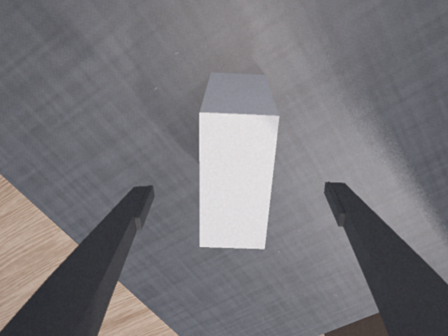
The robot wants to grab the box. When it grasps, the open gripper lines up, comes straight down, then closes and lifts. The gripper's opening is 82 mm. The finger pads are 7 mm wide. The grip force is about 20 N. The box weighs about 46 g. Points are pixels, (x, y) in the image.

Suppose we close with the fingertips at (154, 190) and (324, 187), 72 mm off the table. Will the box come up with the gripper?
Yes
